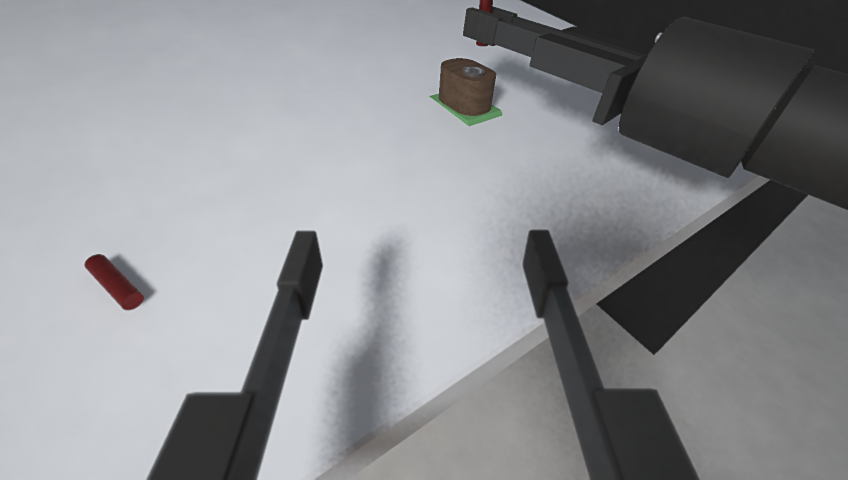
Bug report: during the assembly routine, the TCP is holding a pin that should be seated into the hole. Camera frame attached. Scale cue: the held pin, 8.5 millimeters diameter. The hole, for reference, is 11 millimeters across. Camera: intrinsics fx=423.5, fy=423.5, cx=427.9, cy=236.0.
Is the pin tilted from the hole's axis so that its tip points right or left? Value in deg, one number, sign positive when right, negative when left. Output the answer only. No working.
2.4

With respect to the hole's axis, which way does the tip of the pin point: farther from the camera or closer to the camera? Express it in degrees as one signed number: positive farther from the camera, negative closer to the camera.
1.9

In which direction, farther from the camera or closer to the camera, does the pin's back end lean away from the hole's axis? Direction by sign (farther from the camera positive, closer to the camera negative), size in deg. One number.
-1.9

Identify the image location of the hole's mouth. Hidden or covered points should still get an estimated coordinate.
(473, 70)

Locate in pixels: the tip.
(482, 44)

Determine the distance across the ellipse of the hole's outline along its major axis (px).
16 px

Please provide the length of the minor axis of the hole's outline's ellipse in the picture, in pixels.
6 px

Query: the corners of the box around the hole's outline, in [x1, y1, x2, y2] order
[465, 67, 481, 73]

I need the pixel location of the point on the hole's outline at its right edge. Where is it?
(481, 71)

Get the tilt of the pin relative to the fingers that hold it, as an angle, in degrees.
91.9 degrees

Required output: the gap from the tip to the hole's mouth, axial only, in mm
18.6 mm

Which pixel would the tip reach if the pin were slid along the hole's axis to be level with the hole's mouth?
(478, 71)

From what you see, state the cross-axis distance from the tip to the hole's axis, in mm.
4.4 mm
